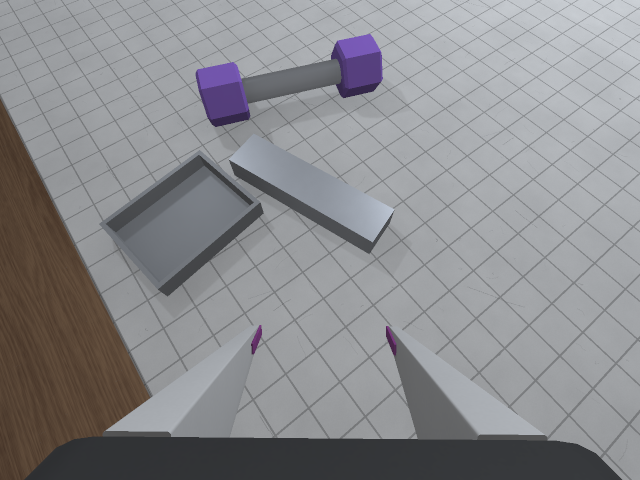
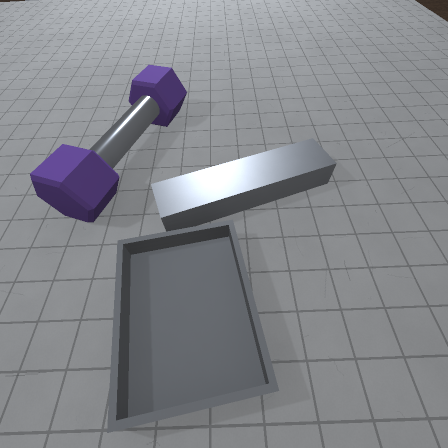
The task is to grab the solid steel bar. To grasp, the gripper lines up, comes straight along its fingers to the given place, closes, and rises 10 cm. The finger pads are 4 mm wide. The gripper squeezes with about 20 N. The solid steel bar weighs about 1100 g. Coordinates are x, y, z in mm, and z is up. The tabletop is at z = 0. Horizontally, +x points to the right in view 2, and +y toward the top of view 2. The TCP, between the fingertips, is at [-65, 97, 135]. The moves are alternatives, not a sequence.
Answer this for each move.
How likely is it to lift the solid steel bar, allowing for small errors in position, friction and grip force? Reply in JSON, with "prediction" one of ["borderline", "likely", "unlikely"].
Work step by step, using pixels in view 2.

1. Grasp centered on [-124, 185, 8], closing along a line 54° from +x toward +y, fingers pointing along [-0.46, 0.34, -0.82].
Open fingertips: [309, 193] and [332, 160]
Their height above the table: 8 mm
Way in: clear.
The fingers overlap it by 14 mm from their tips.
They meet a corner or a slope.
That's too steep for friction to hold.
Answer: {"prediction": "unlikely"}

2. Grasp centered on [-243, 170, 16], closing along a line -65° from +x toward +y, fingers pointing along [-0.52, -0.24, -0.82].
Open fingertips: [177, 167] and [198, 206]
Their height above the table: 16 mm
Way in: a finger hits the solid steel bar at [206, 197].
Answer: {"prediction": "unlikely"}

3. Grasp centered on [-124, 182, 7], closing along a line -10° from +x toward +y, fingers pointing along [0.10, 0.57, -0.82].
Open fingertips: [292, 176] and [351, 182]
Their height above the table: 7 mm
Way in: a finger hits the solid steel bar at [295, 174].
Answer: {"prediction": "unlikely"}

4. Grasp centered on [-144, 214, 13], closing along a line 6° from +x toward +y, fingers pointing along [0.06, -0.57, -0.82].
Open fingertips: [268, 153] and [321, 148]
Their height above the table: 13 mm
Way in: clear.
The fingers overlap it by 6 mm from their tips.
They meet a corner or a slope.
That's too steep for friction to hold.
Answer: {"prediction": "unlikely"}

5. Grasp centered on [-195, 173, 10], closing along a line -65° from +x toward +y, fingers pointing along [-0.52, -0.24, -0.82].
Open fingertips: [230, 168] and [257, 206]
Their height above the table: 10 mm
Way in: clear.
The fingers overlap it by 19 mm from their tips.
Width at the pads: 37 mm
Once gripped, the pads press on it about 5° from head-on.
Weight: about 1100 g
Center of mass: [244, 183]
The pads can hold that.
Answer: {"prediction": "likely"}

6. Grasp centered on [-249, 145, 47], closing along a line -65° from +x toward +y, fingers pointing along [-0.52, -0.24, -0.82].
Open fingertips: [158, 158] and [180, 206]
Their height above the table: 47 mm
Way in: clear.
Between the pads: nothing. They close 27 mm short of it.
Answer: {"prediction": "unlikely"}
